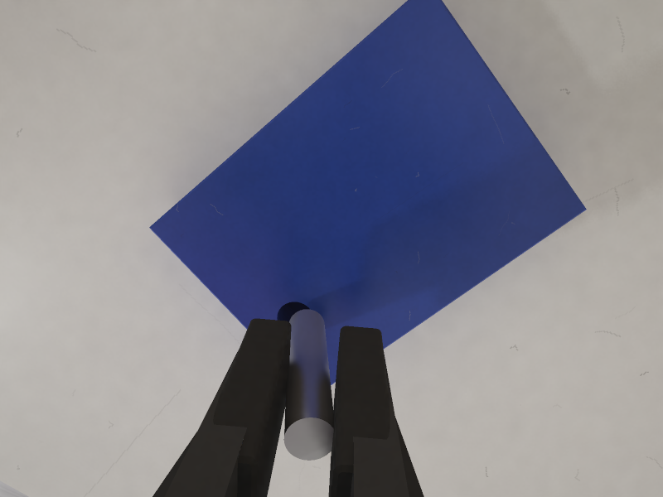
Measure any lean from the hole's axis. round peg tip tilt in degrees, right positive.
-6
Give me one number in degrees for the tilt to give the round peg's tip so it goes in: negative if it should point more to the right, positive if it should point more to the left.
-6°
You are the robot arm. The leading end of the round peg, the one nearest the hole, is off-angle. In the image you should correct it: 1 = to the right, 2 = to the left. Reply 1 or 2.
1
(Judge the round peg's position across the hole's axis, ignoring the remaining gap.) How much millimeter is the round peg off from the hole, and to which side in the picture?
2.5 mm to the right
